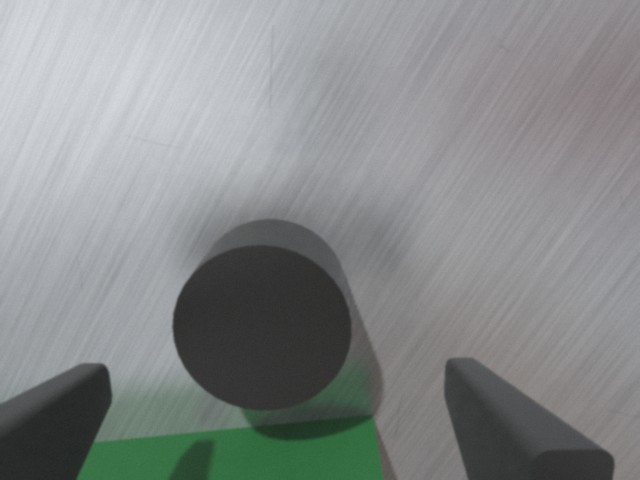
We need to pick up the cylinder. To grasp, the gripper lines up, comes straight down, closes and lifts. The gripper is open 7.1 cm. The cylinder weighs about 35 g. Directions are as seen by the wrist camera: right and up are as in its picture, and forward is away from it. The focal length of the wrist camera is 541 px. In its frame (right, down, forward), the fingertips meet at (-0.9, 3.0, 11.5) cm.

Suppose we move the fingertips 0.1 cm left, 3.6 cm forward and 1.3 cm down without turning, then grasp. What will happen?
It slips out as the fingers close.

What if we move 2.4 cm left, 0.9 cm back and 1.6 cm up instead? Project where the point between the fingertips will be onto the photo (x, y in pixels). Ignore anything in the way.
(148, 312)

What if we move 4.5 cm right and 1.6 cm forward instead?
(466, 364)

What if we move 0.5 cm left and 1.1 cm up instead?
(255, 330)

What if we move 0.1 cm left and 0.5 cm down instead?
(270, 405)
